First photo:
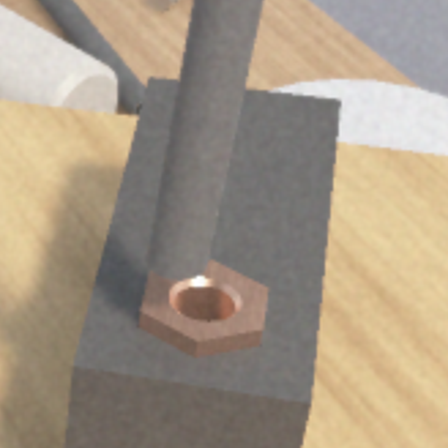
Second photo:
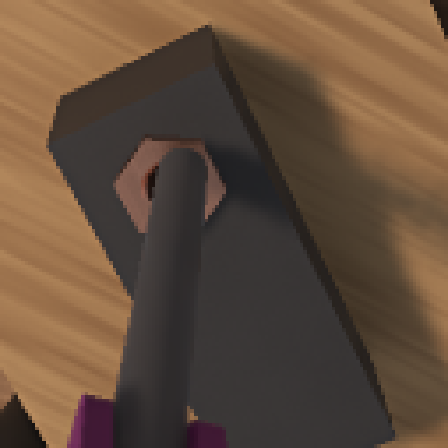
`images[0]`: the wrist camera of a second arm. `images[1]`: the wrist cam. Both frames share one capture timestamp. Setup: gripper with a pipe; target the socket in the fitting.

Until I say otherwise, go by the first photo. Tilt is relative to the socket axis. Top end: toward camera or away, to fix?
away
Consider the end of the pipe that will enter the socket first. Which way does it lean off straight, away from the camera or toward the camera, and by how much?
Away from the camera, 2°
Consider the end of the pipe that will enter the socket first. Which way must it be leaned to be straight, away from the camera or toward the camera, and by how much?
Toward the camera, 2°
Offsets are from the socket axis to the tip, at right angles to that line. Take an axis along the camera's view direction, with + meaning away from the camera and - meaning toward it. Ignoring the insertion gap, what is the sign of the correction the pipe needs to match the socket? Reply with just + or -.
+
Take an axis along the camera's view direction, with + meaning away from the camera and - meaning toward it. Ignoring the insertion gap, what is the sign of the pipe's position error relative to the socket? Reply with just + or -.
-
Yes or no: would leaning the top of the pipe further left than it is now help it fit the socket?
yes
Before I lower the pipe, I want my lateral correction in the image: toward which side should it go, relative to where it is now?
The right.
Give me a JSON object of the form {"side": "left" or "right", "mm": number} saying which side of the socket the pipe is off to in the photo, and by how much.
{"side": "left", "mm": 4.4}
